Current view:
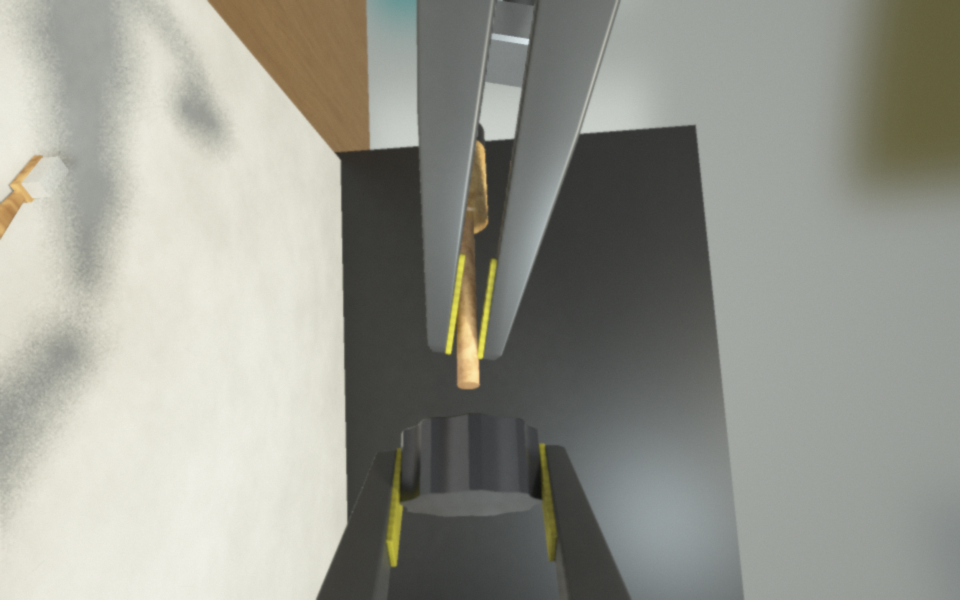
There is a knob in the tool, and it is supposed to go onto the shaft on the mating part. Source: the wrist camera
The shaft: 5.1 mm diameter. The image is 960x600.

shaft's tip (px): (468, 385)
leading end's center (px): (469, 433)
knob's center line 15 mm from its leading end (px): (471, 501)
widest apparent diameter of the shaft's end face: 21 px
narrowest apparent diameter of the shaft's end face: 7 px
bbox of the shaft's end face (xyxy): [457, 381, 479, 389]
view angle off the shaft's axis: 70 degrees
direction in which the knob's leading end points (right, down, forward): [-0.03, -0.88, 0.47]
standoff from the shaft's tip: 11.7 mm
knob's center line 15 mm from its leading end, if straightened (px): (471, 501)
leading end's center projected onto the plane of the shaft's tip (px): (468, 385)
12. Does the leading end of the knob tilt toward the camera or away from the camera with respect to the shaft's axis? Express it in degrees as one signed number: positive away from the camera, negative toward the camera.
0
